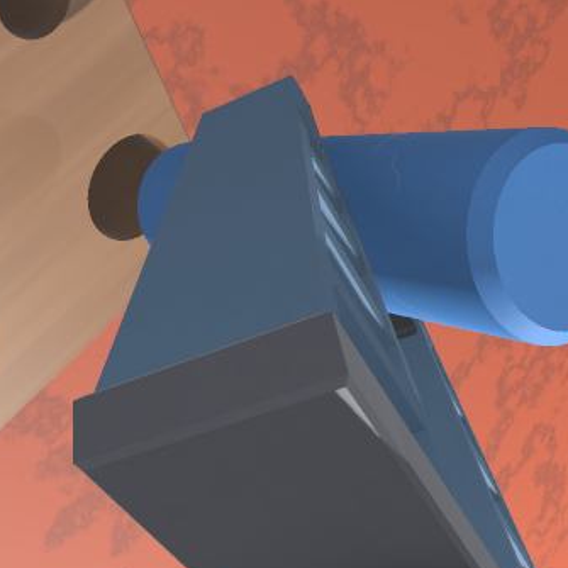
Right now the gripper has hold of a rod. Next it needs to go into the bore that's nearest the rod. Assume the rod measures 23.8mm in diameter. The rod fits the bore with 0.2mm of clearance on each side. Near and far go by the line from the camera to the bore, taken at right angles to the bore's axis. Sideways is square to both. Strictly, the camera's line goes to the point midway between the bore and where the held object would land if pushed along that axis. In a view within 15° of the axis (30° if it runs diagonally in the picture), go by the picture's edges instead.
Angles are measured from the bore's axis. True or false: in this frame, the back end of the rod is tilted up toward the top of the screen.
True
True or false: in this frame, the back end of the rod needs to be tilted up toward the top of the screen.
False
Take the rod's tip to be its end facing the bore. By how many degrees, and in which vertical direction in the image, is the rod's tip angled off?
9° down
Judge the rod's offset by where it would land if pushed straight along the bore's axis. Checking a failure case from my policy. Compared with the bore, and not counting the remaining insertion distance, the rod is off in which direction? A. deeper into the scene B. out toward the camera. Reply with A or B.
B
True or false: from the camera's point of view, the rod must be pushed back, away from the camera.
True
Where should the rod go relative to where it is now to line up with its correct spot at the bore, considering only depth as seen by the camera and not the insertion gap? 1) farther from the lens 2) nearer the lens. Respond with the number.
1
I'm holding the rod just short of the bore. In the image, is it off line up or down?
up
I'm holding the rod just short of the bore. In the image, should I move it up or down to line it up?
down
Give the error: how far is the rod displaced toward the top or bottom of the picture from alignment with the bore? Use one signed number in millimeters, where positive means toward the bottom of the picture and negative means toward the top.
-2 mm
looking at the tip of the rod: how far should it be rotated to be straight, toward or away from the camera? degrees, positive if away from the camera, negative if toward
-19°
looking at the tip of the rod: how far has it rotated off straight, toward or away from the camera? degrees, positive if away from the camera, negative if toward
+19°
